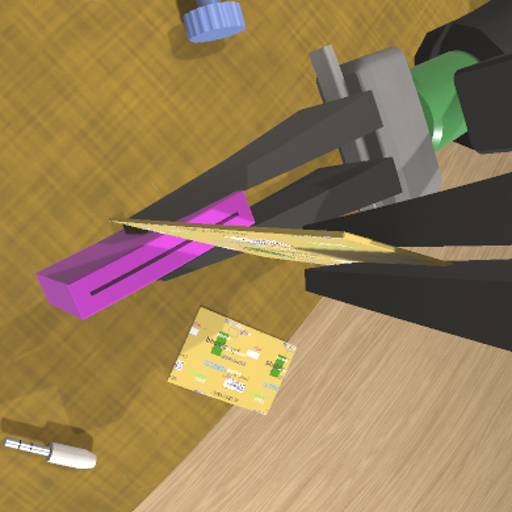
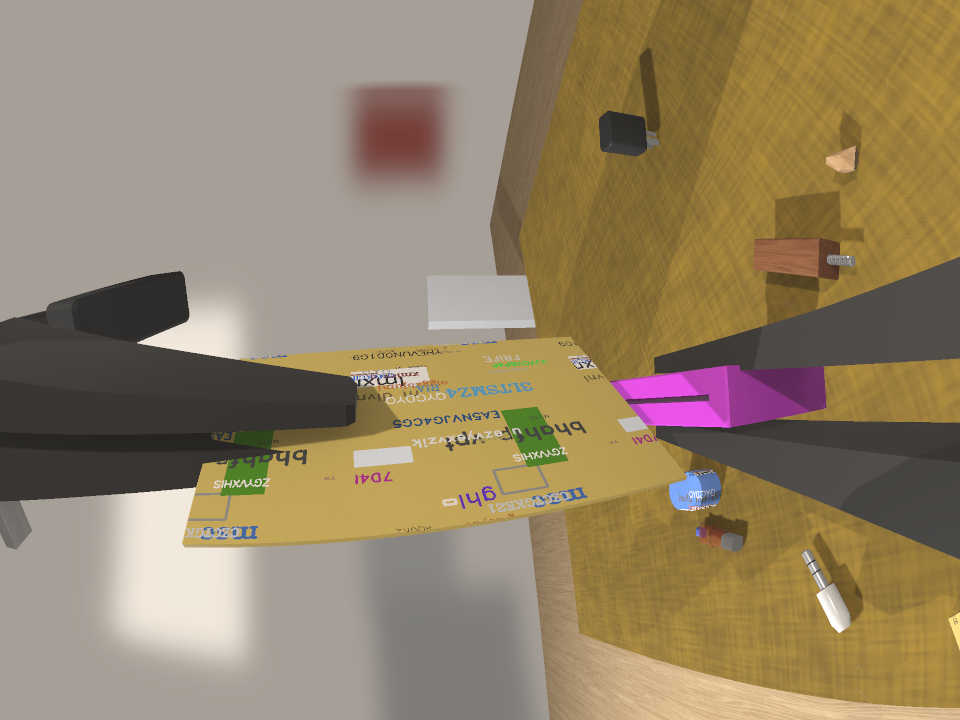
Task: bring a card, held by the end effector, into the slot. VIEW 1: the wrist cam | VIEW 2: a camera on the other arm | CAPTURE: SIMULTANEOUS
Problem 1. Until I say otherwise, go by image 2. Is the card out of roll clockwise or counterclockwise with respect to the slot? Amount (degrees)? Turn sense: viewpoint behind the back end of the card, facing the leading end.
clockwise, 37°
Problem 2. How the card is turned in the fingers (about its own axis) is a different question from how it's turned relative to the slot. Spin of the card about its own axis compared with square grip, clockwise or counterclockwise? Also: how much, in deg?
clockwise, 15°
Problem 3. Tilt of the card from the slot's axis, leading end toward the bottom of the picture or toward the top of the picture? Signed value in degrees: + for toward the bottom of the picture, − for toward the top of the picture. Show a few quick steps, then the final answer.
Leading end at [619, 395]
50 mm back along its center line: [392, 419]
If it were straight, that would be at [392, 408]
The difference has a component of 10.8 px toward the bottom of the picture
At about 5.21 px/mm, that's 10.8 / 5.21 = 2.1 mm
Its back end leans asin(2.1 / 50) = 2° that way, so its leading end points toward the top of the picture
Answer: -2
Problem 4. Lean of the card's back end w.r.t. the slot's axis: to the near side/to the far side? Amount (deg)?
0°
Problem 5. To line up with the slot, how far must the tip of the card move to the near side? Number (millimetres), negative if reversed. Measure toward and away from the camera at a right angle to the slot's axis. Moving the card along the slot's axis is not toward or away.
-5.4
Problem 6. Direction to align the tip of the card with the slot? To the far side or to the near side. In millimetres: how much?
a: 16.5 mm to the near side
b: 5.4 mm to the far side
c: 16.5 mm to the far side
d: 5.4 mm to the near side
b
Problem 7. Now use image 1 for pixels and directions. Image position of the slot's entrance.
[169, 251]
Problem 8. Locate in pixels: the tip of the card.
[193, 239]
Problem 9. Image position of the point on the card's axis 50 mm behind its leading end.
[310, 251]
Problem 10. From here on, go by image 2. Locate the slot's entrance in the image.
[632, 401]
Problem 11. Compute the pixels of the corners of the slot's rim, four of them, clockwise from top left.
[583, 401], [705, 394], [705, 401], [583, 405]
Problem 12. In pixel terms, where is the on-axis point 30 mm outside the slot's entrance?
[517, 410]
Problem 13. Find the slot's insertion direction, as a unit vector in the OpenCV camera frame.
[0.97, -0.03, 0.25]
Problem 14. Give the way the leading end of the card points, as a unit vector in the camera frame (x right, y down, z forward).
[0.96, -0.07, 0.26]
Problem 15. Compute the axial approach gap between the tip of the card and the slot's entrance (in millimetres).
7.0 mm
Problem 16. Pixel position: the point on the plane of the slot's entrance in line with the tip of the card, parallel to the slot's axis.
[644, 393]
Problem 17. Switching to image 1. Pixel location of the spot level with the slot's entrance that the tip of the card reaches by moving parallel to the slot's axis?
[181, 238]
